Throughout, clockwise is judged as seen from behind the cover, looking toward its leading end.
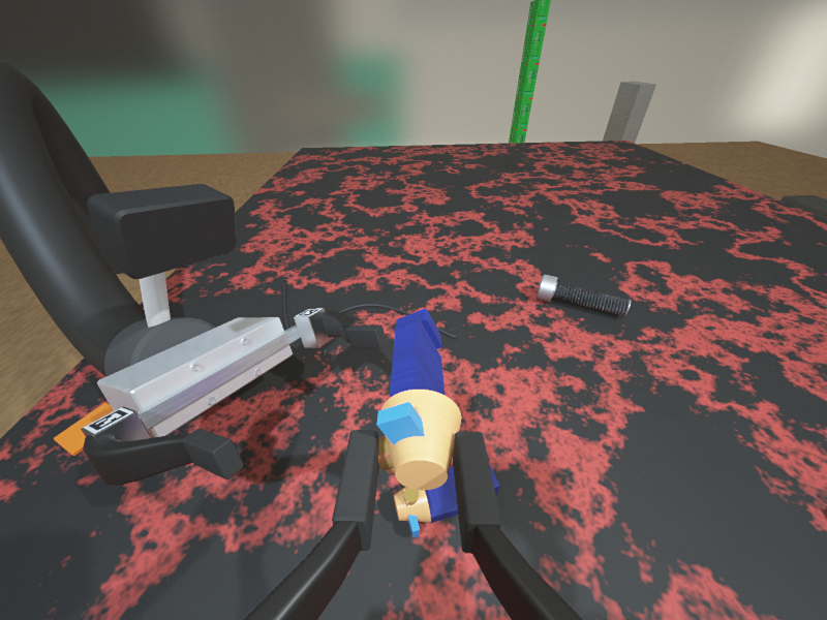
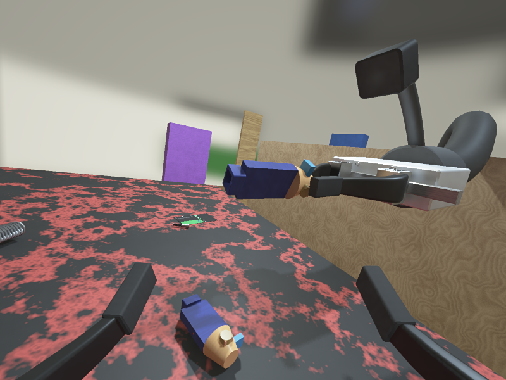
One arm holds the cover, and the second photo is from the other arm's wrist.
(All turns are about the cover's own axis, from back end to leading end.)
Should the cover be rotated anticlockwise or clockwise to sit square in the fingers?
Clockwise
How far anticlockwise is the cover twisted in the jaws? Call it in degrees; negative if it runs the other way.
26
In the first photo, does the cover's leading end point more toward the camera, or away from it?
Away
